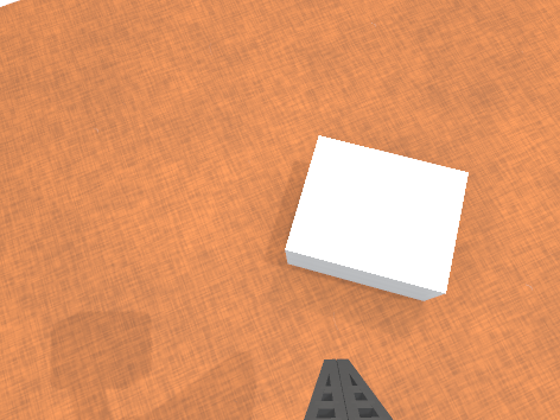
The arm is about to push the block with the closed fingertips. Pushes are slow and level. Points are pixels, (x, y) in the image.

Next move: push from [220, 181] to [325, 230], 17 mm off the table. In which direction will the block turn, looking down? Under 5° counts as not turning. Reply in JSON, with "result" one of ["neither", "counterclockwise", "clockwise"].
{"result": "counterclockwise"}
